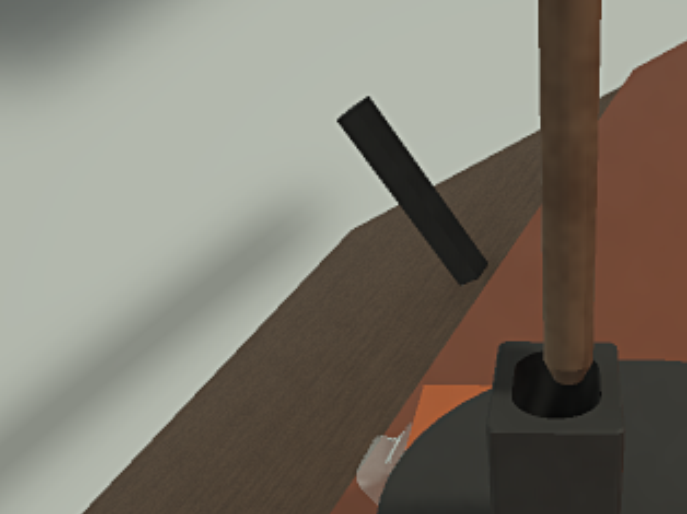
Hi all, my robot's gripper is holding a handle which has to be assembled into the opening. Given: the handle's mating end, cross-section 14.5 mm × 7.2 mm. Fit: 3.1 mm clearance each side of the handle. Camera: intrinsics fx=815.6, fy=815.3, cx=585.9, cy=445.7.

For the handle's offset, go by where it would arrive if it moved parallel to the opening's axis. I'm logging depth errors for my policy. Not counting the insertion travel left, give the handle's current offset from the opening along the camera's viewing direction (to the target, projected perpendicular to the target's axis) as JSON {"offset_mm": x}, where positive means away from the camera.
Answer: {"offset_mm": 1}
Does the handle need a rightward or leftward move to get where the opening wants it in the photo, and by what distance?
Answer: Leftward, 2 mm
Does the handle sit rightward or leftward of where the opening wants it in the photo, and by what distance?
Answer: Rightward, 2 mm
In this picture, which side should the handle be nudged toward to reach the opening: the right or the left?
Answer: It should be nudged toward the left.
